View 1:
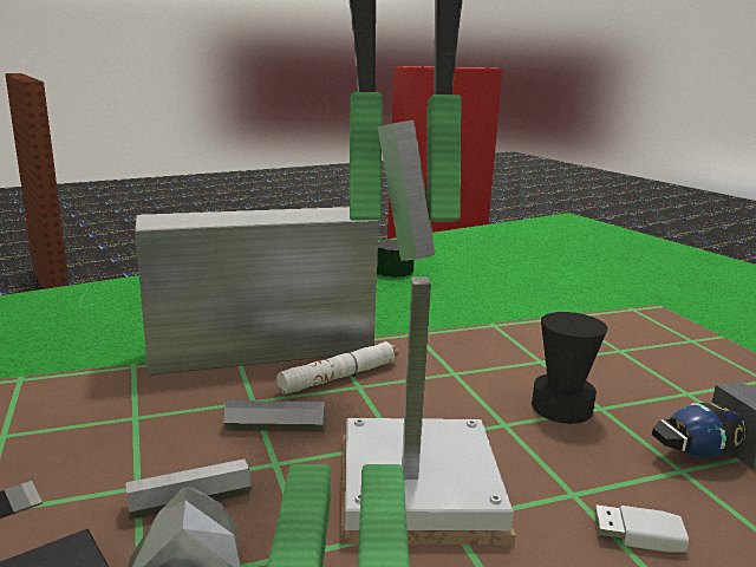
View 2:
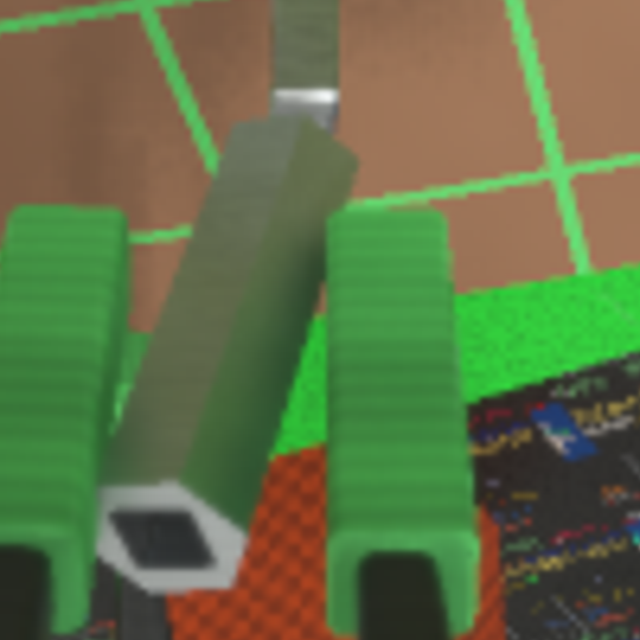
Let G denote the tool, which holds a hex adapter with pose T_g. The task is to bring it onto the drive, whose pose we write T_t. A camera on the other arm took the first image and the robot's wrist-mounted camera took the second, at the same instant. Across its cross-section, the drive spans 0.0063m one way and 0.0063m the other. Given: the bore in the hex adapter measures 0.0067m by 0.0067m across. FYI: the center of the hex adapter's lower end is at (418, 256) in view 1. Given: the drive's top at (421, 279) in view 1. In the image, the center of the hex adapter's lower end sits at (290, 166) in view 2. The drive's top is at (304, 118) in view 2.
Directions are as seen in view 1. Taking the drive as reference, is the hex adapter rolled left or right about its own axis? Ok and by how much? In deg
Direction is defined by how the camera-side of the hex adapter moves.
Right, 22°

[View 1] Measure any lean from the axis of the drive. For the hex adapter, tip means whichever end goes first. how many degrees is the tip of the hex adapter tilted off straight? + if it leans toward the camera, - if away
+8°

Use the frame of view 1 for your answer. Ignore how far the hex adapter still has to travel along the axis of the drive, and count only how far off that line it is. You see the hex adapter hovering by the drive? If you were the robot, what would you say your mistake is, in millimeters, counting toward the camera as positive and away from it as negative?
-1.7 mm

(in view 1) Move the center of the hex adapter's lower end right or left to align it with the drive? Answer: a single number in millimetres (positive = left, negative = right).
-1.5

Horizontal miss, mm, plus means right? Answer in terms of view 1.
-1.5 mm

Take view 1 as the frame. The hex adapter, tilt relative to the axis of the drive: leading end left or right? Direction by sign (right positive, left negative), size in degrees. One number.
13

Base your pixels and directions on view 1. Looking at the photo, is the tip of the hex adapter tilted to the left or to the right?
To the right.
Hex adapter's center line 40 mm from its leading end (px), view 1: (398, 140)
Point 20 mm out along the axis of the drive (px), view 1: (424, 223)
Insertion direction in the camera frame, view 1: [-0.03, 0.94, 0.33]
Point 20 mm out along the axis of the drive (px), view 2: (302, 287)
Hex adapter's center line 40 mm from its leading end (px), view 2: (180, 487)
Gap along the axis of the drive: 7.6 mm
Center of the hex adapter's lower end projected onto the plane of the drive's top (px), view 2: (291, 104)
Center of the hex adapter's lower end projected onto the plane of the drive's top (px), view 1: (417, 277)

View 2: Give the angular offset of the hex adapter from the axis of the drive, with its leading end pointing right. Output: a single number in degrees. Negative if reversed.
11

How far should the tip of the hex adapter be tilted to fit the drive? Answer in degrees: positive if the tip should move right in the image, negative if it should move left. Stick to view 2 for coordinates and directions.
-11°
